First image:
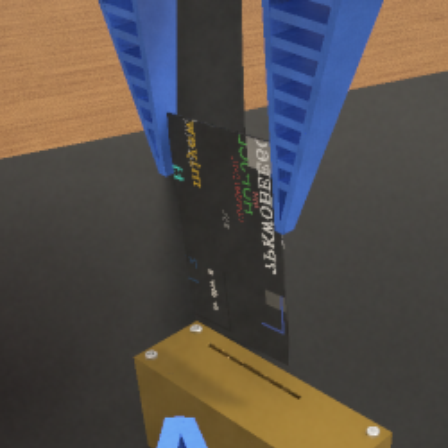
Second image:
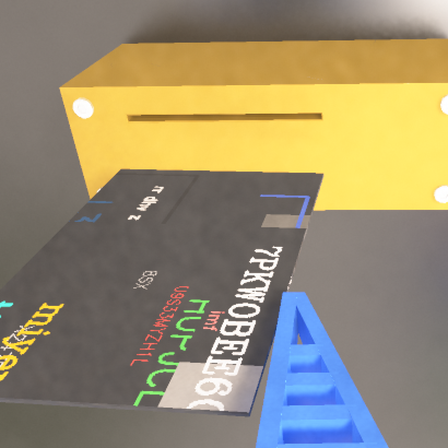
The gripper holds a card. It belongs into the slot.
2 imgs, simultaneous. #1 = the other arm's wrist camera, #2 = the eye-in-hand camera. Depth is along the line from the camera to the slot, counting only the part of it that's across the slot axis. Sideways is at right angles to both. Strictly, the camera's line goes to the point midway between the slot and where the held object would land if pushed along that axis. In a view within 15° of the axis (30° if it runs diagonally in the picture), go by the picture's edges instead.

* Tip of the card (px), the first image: (240, 341)
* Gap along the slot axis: 20.0 mm
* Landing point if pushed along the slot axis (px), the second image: (234, 144)
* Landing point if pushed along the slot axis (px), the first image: (242, 380)
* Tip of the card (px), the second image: (221, 172)
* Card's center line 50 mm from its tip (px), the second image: (154, 274)
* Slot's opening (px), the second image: (223, 117)
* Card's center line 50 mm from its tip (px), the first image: (228, 226)
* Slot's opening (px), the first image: (252, 369)
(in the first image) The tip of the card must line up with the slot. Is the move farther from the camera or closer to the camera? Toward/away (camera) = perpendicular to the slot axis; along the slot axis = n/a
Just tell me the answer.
Farther
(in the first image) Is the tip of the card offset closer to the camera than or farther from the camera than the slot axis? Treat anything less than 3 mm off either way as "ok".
Closer
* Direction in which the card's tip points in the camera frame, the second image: [0.10, -0.57, 0.81]
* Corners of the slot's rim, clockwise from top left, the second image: (128, 115), (319, 113), (319, 119), (129, 121)
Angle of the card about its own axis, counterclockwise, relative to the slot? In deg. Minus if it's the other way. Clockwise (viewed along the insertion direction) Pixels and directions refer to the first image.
0
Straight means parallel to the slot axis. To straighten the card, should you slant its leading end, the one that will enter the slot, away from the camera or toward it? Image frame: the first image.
away
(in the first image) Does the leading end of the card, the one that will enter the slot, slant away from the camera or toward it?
toward
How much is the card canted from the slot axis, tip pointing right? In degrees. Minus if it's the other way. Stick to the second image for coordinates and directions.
3
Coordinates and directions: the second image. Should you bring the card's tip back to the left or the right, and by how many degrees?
The left, 3°
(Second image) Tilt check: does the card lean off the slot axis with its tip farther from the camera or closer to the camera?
Closer
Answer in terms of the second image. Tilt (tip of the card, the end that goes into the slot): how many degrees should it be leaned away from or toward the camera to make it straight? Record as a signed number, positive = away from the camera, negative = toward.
2°
